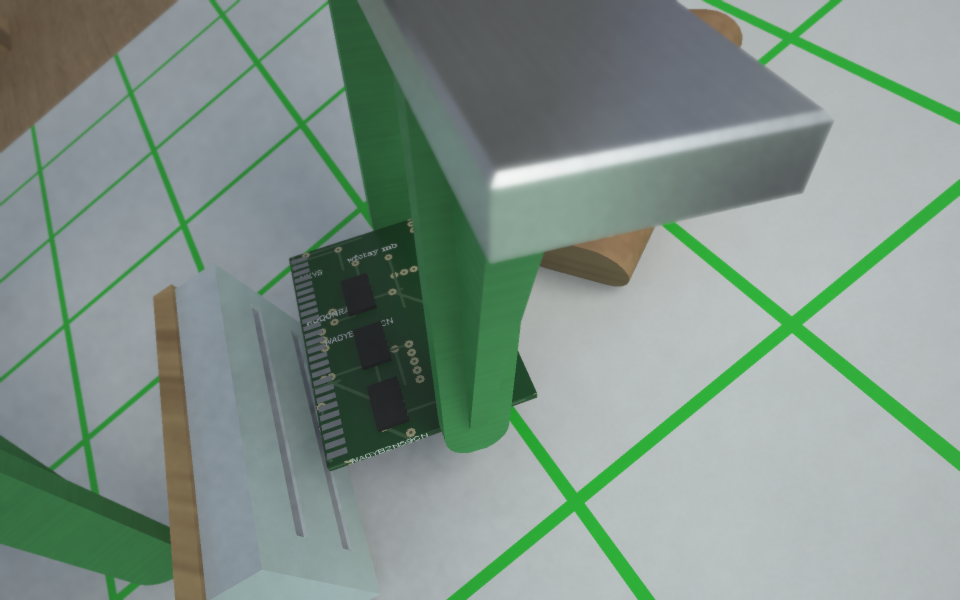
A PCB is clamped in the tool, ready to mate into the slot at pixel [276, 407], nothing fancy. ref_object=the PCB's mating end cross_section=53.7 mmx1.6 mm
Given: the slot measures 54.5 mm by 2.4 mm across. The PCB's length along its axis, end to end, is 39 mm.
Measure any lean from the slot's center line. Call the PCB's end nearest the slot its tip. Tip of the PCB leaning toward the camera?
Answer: Yes

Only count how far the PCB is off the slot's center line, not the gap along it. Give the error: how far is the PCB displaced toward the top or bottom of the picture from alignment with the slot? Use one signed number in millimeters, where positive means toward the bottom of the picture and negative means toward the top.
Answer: -6 mm

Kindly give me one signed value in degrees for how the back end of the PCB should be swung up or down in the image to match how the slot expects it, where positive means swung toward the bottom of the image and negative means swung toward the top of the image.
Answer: -13°

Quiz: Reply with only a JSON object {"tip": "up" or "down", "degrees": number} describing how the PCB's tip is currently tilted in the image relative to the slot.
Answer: {"tip": "up", "degrees": 13}
